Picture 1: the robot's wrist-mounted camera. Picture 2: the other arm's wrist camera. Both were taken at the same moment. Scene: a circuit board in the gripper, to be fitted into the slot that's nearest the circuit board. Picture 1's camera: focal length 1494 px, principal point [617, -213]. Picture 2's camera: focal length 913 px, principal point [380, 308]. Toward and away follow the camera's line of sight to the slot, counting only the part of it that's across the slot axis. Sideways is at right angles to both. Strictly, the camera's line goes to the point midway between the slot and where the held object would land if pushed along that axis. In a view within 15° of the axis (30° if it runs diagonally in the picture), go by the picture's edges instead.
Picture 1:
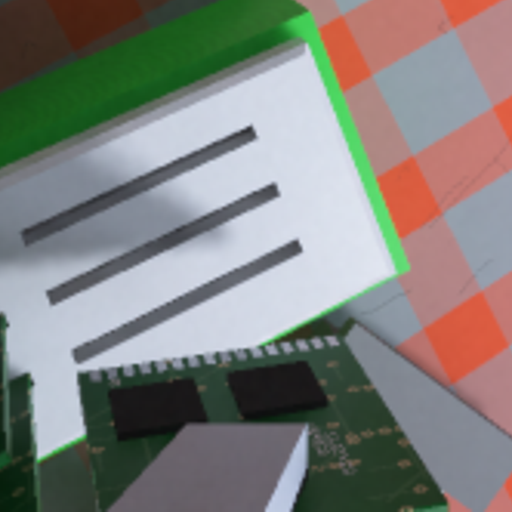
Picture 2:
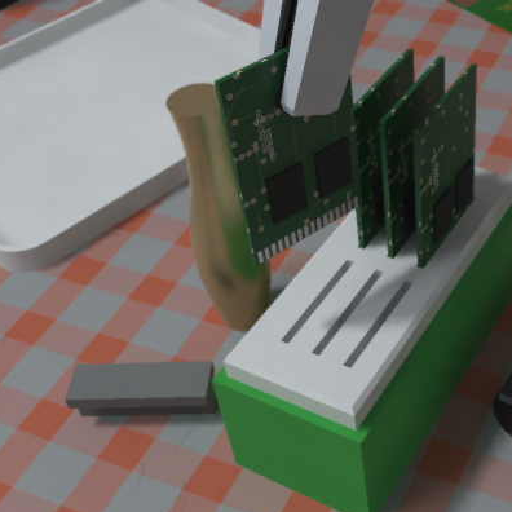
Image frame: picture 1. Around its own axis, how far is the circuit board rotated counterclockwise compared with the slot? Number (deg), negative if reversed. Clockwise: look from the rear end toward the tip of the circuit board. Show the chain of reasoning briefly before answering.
Across its tip, its midline runs from [77, 378] to [340, 339]
Matched to the slot, that would run from [86, 423] to [332, 296]
So it's rolled about 21° clockwise
Answer: -21
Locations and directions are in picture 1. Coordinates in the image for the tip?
[213, 358]
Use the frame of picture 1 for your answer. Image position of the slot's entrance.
[190, 299]
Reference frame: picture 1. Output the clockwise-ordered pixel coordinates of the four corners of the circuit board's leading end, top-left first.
[77, 371], [340, 333], [340, 345], [77, 384]
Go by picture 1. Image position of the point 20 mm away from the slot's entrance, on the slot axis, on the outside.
[209, 347]
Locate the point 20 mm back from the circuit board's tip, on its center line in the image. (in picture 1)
[237, 418]
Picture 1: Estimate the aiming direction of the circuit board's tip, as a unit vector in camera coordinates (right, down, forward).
[-0.39, -0.01, 0.92]
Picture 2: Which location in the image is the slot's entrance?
[318, 299]
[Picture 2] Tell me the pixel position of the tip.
[309, 233]
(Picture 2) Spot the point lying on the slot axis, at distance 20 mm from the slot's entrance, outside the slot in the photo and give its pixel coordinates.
[310, 245]
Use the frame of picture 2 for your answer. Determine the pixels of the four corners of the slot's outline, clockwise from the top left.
[347, 259], [354, 262], [288, 343], [280, 340]
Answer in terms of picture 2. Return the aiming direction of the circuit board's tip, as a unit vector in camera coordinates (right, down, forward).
[0.05, 0.69, 0.72]
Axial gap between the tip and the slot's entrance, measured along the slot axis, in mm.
23.9 mm
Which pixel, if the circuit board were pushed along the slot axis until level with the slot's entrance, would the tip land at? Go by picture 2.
[318, 299]
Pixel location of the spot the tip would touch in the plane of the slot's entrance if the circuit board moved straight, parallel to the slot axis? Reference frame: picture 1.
[190, 299]
